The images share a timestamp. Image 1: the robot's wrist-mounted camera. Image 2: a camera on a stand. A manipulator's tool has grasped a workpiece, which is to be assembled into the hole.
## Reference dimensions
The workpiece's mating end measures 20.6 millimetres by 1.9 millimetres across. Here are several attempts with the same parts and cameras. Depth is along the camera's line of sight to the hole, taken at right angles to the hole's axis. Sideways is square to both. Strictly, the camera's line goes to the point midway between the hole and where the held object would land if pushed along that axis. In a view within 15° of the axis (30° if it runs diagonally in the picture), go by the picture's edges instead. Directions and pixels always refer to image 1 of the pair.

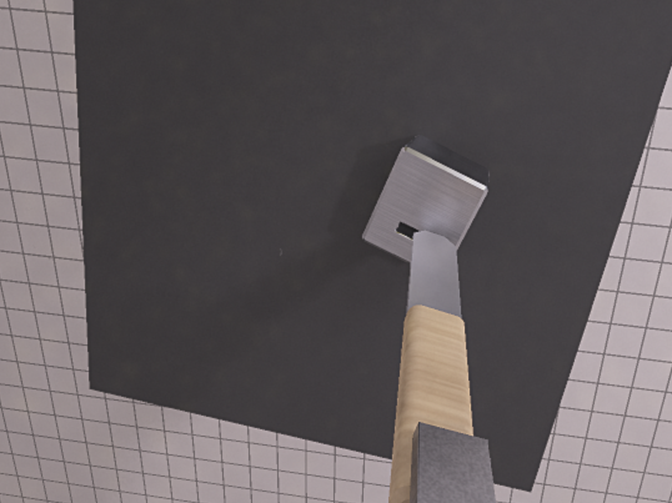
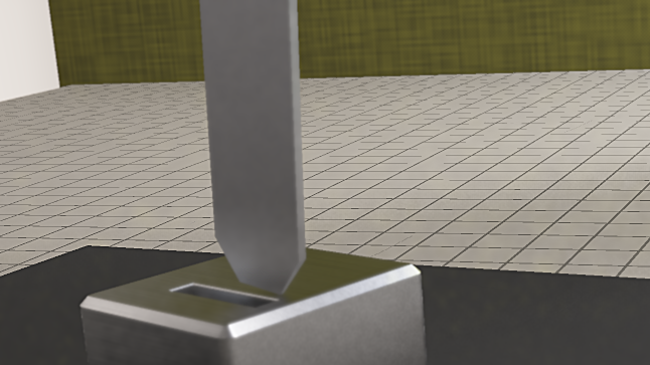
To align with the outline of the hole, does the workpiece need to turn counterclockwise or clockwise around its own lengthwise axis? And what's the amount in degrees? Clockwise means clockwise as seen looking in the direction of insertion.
clockwise, 5 degrees

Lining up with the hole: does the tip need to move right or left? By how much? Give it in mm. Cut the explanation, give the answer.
left, 5.6 mm

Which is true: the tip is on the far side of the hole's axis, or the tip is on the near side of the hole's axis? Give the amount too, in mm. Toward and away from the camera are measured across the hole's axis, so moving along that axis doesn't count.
near side, 4.6 mm

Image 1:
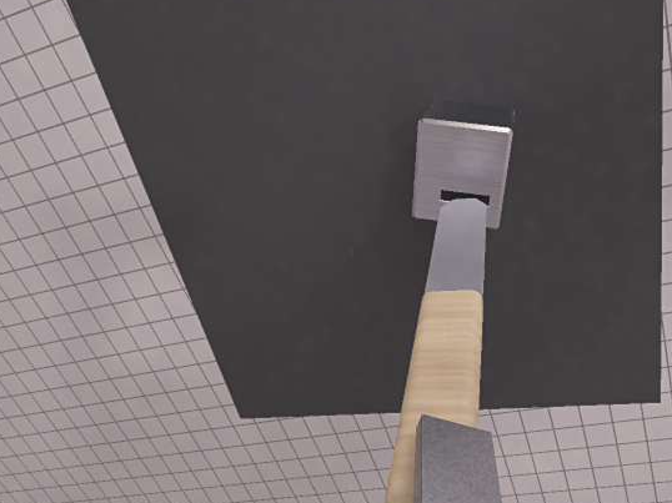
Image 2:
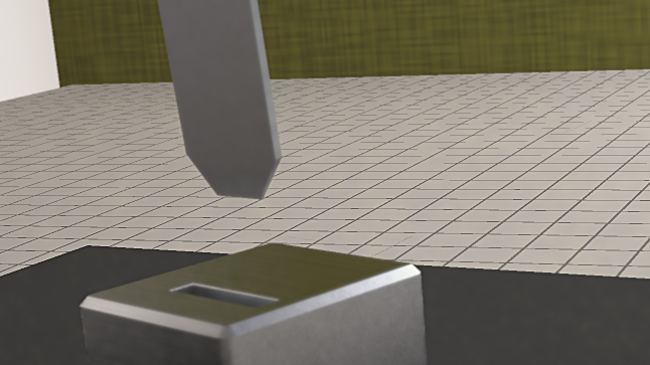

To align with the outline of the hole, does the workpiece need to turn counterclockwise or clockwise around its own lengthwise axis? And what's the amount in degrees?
clockwise, 11 degrees

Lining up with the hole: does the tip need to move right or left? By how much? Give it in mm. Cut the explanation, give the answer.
0.0 mm

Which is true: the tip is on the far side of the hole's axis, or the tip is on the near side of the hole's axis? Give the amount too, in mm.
near side, 5.8 mm

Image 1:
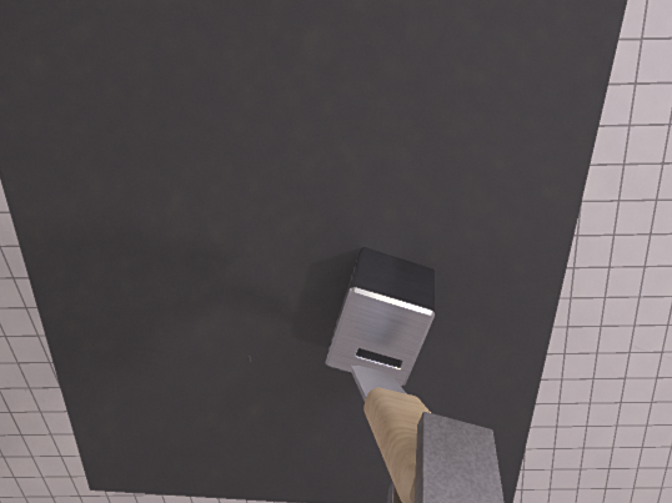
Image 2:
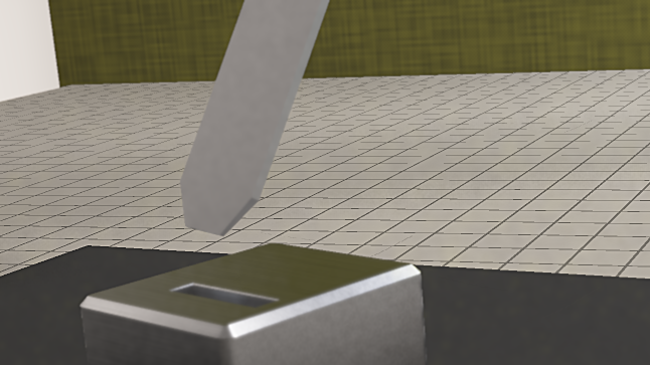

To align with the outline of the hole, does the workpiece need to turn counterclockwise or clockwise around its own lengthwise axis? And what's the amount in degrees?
clockwise, 1 degree

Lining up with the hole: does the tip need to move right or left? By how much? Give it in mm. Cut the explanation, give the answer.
right, 4.2 mm

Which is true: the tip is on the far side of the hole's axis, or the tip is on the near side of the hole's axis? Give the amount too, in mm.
near side, 1.4 mm

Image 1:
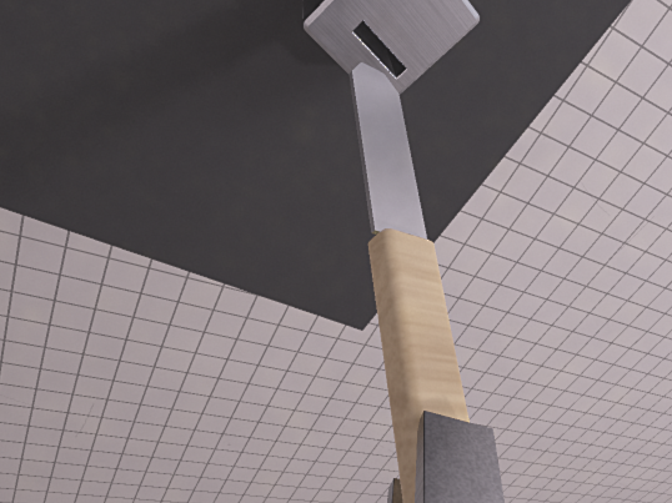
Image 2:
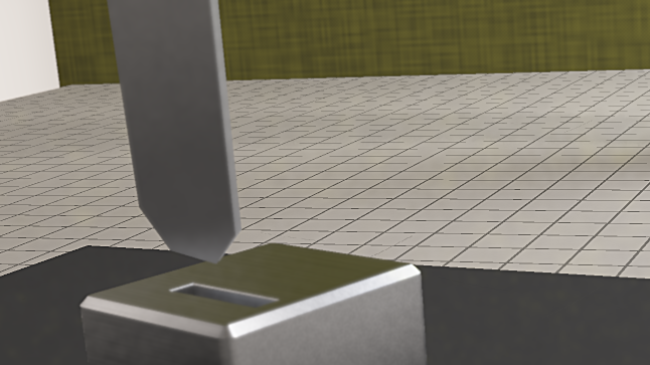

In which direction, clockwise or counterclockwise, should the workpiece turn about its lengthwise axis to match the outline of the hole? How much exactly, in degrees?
clockwise, 14 degrees

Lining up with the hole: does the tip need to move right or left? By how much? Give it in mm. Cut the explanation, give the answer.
right, 4.9 mm

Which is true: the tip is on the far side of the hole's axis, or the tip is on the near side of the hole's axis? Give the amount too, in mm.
far side, 2.2 mm
